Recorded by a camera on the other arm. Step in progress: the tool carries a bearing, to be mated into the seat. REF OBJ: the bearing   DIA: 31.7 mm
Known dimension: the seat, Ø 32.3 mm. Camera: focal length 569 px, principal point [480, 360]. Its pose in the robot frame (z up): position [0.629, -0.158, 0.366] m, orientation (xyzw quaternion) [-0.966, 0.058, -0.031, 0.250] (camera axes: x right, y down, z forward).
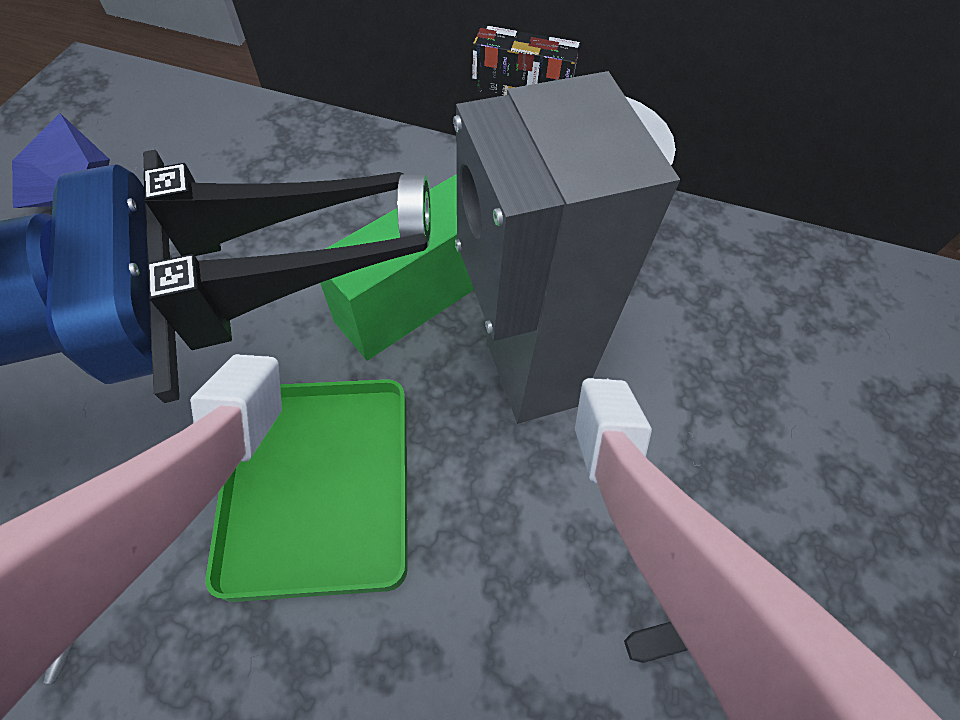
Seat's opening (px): [470, 202]
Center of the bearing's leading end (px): [427, 211]
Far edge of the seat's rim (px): [463, 203]
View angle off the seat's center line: 78°
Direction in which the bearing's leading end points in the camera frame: [1.00, 0.01, -0.03]
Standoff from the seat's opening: 20.4 mm
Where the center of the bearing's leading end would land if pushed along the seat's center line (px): [470, 202]
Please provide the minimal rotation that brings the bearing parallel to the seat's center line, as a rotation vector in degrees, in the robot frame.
[-1, 3, 19]
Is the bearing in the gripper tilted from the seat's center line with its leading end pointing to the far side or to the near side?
Near side
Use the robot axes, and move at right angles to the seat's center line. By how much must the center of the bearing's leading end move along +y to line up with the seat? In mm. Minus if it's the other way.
0.0
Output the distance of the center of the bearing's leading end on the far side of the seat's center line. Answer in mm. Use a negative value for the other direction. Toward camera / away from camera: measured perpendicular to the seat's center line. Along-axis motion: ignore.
+0.1
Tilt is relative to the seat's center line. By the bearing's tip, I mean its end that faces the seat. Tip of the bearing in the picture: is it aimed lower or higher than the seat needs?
lower
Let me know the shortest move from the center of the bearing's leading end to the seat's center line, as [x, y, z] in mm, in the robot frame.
[0.0, 0.0, 0.2]
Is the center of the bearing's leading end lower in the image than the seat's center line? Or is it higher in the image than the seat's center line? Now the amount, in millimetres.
Lower, 0.1 mm
